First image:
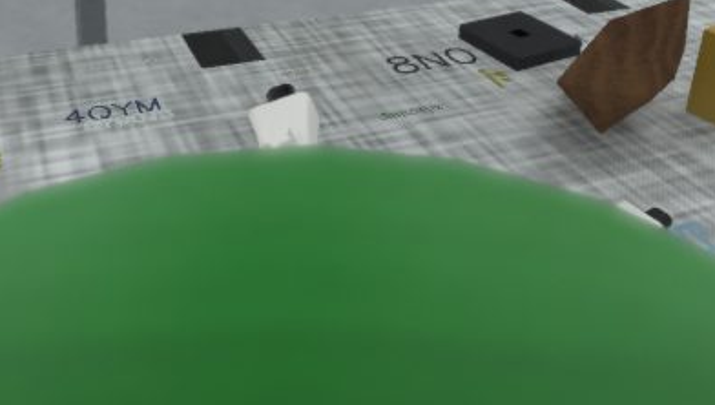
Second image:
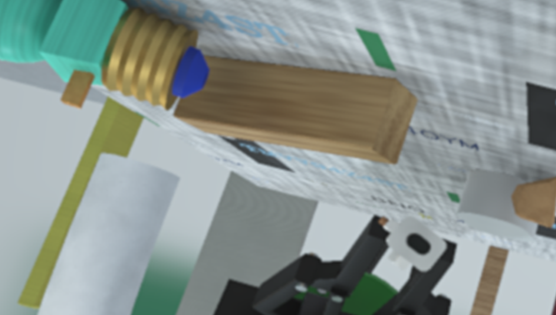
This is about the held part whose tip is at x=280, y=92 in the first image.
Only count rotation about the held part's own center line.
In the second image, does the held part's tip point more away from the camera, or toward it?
Toward
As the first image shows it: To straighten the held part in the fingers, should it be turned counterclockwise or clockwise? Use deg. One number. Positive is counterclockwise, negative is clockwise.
-19
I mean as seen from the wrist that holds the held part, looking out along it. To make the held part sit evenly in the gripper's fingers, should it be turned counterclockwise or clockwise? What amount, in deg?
Clockwise, 19 degrees
